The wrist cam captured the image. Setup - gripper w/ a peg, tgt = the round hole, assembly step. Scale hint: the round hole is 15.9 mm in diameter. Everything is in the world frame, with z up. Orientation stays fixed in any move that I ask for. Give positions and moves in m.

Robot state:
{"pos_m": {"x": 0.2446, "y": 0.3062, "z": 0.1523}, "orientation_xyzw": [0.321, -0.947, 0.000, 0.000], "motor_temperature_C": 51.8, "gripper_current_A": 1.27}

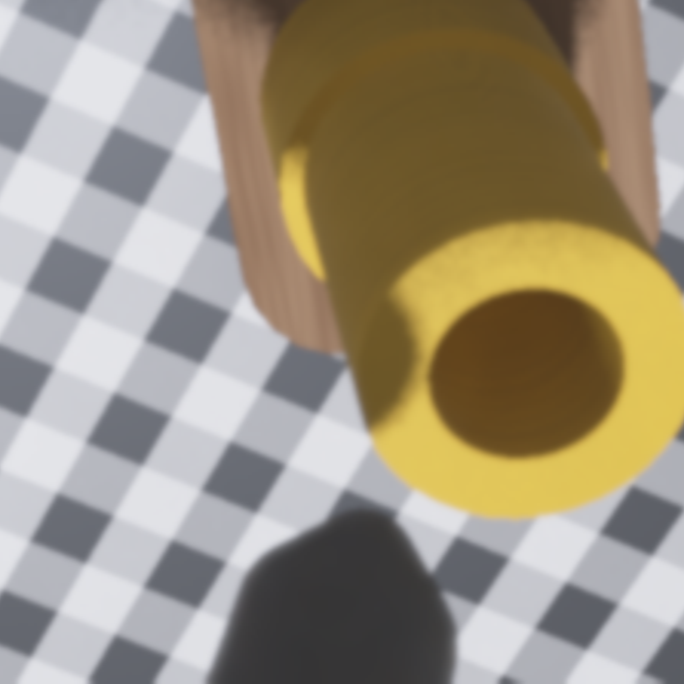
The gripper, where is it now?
{"x": 0.2446, "y": 0.3062, "z": 0.1523}
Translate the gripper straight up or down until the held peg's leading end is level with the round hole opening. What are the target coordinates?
{"x": 0.2446, "y": 0.3062, "z": 0.1367}
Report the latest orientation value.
[0.321, -0.947, 0.000, 0.000]
